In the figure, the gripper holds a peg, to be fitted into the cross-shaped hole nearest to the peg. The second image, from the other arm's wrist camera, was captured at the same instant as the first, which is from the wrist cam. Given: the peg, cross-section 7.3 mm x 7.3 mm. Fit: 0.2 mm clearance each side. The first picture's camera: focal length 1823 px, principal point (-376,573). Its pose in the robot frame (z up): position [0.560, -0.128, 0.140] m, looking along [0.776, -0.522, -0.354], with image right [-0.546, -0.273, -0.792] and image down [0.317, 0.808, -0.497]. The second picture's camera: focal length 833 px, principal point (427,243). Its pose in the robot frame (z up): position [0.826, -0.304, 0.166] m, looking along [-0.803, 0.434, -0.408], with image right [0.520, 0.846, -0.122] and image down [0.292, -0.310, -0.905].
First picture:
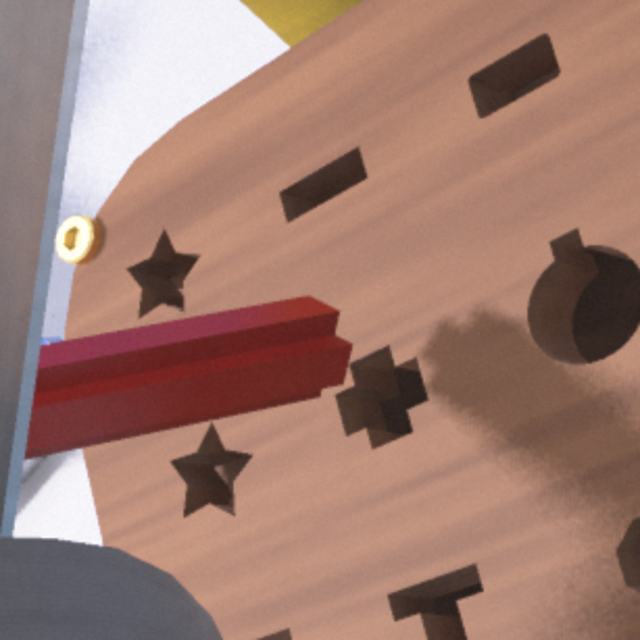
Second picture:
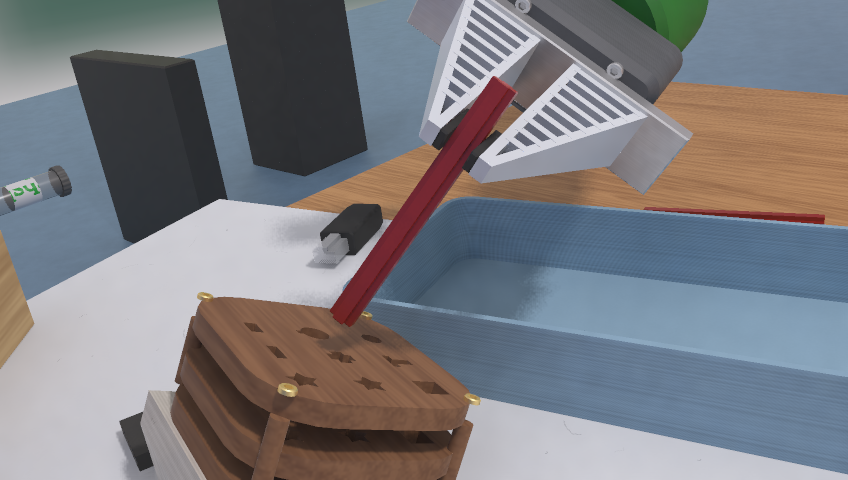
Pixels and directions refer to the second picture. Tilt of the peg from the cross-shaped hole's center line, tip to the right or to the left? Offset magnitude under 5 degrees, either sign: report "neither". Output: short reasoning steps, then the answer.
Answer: Tip at (341,318)
50 mm back along its center line: (443,172)
If it were straight, that would be at (392,143)
The difference has a component of 57.2 px to the right
At about 3.81 px/mm, that's 57.2 / 3.81 = 15.0 mm
Its rear end leans asin(15.0 / 50) = 17° that way, so its tip points to the left
Final answer: left

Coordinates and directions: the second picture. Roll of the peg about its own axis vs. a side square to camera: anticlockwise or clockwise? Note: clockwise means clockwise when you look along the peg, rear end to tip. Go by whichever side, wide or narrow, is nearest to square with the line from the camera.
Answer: clockwise

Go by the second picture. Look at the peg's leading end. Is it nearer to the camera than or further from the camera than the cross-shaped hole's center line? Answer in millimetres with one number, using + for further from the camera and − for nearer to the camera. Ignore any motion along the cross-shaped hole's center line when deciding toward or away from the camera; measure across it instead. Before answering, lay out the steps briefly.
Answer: The second picture: tip at (341,318), cross-shaped hole at (341,357)
The first picture: tip at (317,346), cross-shaped hole at (380,397)
Let g be the gap along the axis, d the offset away from the second picture's camera, and s the offset to the right in the second picture
s ≈ -2.9 mm
In the second picture it looks 10.2 mm out along the axis: 0.95 g + 0.31 d = 10.2
In the first picture it looks 5.4 mm out along the axis: 0.57 g - 0.82 d - 0.02 s = 5.4
Solving: g = 10.5 mm, d = 0.8 mm
Final answer: 0.8

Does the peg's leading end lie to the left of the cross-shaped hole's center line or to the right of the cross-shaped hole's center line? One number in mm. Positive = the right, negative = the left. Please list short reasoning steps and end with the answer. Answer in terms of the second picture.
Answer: Tip at (341,318), cross-shaped hole at (341,357)
Gap along the axis ≈ 10.5 mm
Pushed straight in, it lands at (331,353)
Its miss has a component of 10.6 px to the left
Scale that way ≈ 3.61 px/mm
Offset = 10.6 / 3.61 = 2.9 mm
Final answer: -2.9

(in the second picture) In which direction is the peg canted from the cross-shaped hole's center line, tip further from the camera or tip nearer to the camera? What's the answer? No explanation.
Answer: further

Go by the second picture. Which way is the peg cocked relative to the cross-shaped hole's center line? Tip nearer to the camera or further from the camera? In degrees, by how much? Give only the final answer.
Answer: further, 9 degrees

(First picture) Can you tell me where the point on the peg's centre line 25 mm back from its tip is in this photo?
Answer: (50,399)

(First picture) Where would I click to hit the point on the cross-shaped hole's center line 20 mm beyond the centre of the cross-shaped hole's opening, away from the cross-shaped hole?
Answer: (221,366)

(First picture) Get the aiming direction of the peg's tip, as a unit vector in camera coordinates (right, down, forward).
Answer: [0.91, -0.20, 0.36]

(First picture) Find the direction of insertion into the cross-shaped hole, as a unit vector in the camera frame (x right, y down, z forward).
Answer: [0.83, 0.06, 0.56]

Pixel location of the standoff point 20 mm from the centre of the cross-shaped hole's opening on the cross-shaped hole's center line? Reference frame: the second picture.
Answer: (360,289)

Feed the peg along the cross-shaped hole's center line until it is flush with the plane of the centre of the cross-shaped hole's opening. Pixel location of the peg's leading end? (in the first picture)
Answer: (397,363)

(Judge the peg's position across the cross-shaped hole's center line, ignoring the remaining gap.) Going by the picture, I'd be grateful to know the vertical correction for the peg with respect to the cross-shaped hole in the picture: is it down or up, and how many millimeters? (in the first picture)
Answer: Down, 3.0 mm
